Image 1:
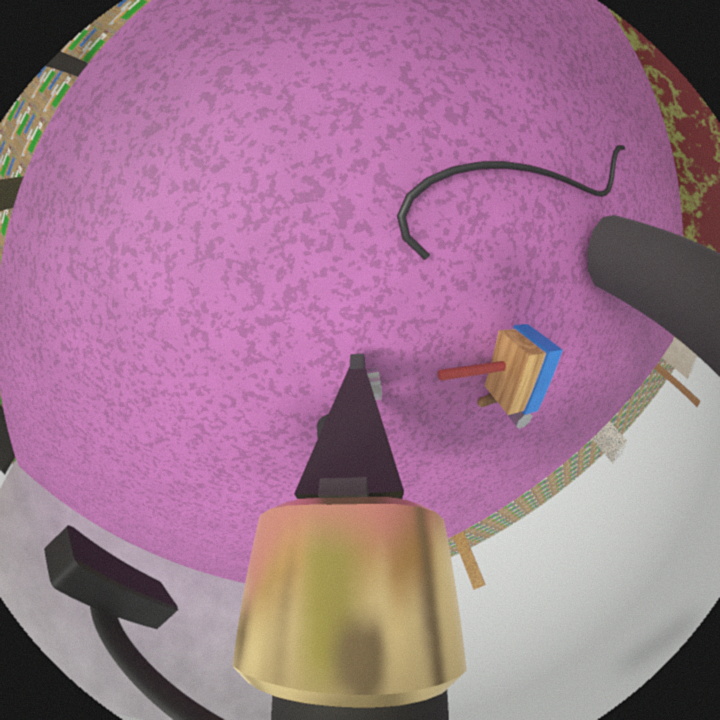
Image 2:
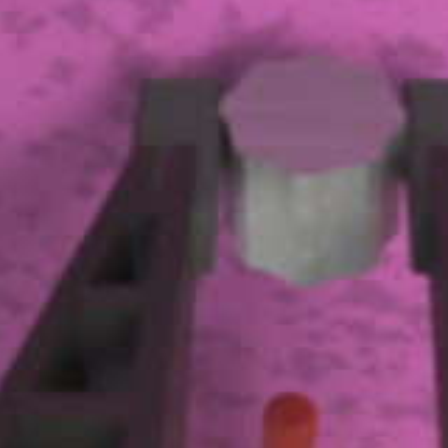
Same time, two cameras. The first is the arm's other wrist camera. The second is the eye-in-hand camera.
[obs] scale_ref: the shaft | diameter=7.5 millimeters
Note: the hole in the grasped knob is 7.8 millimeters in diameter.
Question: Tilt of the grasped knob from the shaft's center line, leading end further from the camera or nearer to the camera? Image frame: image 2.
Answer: Nearer
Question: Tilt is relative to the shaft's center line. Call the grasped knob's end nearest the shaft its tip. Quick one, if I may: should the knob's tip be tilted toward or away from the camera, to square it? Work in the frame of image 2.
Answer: Away
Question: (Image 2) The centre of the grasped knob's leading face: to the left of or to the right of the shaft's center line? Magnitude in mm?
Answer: 0 mm
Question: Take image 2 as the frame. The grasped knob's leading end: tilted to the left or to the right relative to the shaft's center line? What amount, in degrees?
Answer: 4° right
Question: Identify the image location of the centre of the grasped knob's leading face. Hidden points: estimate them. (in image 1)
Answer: (379, 383)
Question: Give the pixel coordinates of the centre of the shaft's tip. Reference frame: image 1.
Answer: (439, 375)
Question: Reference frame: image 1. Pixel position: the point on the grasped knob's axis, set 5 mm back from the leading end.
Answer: (371, 384)
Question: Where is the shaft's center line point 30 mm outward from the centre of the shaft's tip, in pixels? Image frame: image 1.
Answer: (395, 381)
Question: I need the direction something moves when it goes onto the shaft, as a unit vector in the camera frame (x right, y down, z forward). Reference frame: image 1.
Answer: [0.99, -0.11, 0.13]
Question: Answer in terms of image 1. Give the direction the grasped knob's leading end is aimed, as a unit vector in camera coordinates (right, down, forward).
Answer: [0.99, -0.12, 0.02]
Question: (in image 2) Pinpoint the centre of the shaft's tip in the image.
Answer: (291, 411)
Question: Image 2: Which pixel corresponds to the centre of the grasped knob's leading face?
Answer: (312, 223)
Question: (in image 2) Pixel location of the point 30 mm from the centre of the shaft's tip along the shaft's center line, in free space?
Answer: (305, 279)
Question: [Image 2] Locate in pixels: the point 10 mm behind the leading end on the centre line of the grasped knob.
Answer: (312, 160)
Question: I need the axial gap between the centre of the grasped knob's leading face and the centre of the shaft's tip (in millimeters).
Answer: 41
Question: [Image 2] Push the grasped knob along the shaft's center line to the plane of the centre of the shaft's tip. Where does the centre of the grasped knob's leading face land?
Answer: (291, 411)
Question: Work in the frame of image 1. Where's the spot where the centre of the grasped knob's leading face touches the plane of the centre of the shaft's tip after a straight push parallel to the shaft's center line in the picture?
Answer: (439, 375)
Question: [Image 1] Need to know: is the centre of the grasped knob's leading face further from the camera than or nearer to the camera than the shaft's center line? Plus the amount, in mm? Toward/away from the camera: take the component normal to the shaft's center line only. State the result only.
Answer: 0 mm
